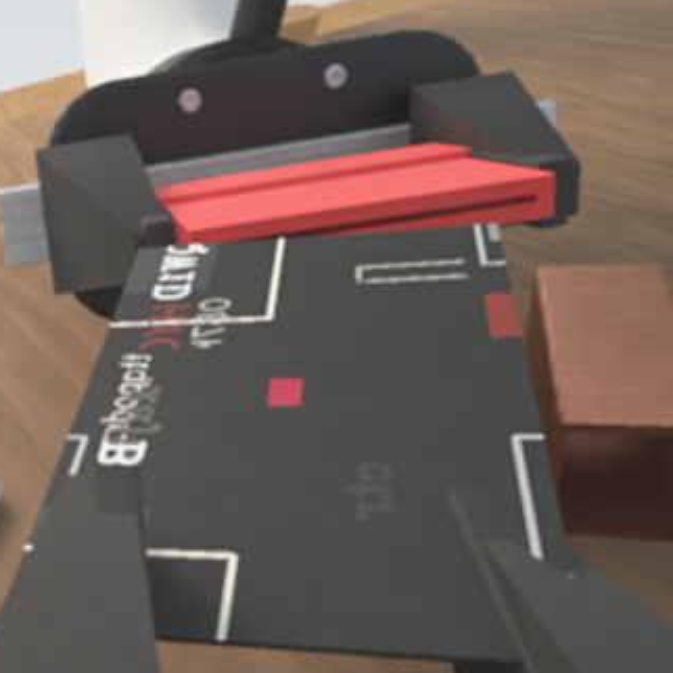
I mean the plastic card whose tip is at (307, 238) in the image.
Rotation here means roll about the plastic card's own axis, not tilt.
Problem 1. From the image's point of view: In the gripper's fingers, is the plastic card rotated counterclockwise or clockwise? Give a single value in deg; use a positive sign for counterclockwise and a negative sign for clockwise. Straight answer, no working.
+15
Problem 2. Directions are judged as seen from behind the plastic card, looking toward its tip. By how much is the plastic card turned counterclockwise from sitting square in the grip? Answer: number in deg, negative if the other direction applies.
+15
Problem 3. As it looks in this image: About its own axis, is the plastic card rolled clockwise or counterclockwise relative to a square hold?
counterclockwise
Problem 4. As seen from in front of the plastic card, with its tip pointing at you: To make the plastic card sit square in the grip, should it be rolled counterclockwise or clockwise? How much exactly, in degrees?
counterclockwise, 15°
